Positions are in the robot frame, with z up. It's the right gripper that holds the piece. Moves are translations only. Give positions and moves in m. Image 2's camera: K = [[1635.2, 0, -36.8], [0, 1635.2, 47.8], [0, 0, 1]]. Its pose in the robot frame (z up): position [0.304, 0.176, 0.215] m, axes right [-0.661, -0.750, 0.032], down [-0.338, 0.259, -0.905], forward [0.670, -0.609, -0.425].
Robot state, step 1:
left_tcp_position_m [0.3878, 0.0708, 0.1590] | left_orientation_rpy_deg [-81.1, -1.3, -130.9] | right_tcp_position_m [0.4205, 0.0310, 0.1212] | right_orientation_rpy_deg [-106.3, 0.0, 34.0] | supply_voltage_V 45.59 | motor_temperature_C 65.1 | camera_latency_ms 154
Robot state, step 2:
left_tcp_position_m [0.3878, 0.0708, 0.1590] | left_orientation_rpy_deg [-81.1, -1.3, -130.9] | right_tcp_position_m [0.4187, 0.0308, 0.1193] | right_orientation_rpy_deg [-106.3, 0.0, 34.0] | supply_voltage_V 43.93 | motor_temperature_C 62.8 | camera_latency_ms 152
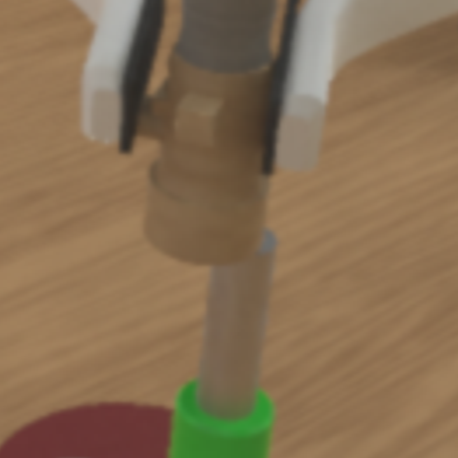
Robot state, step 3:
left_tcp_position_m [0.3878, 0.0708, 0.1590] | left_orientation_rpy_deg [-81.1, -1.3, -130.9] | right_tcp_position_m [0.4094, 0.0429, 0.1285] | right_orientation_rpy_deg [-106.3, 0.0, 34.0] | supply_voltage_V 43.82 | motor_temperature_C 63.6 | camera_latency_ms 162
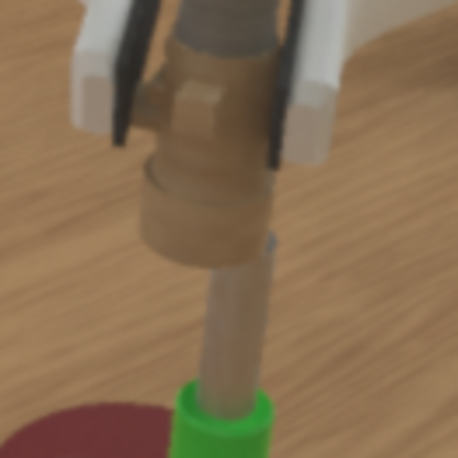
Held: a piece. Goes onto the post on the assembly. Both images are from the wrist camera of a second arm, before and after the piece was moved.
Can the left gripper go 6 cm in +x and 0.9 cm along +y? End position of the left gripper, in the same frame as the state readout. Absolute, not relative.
[0.4478, 0.0798, 0.1590]
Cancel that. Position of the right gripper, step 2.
[0.4187, 0.0308, 0.1193]
